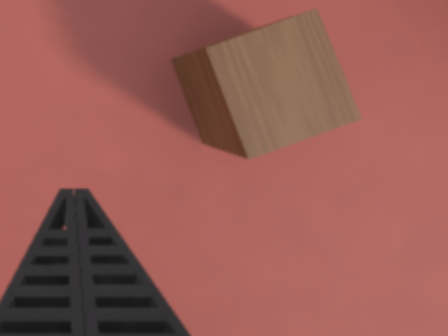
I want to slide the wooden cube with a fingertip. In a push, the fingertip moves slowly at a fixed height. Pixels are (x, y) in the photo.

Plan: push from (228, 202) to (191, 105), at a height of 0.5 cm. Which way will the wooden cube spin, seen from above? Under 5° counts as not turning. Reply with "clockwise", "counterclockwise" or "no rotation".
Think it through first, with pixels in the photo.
In the photo, it goes mostly up.
The center of mass is at (252, 84). Projected to the push's height, it's at (233, 85).
The push's line passes left of the center of mass.
Pushing up, left of the center of mass, turns it clockwise.
Answer: clockwise
